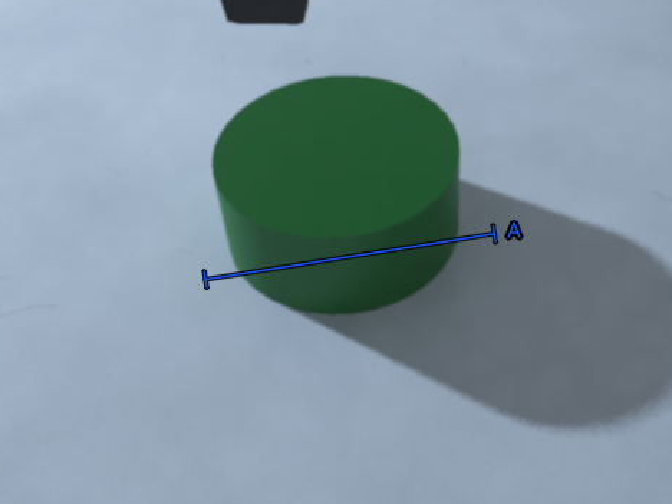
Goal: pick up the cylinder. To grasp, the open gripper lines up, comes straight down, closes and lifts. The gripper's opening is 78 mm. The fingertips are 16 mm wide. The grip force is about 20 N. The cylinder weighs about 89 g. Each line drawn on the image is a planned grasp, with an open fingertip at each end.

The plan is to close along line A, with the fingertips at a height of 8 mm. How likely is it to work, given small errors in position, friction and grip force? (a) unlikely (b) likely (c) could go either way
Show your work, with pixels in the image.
Open fingertips: (205, 279) and (494, 233)
Way in: clear.
The fingers overlap it by 21 mm from their tips.
Width at the pads: 62 mm
Once gripped, the pads press on it about 20° from head-on.
Weight: about 89 g
Center of mass: (339, 189), 20 mm horizontally from the middle of where it's gripped
The pads can hold that.
Answer: b
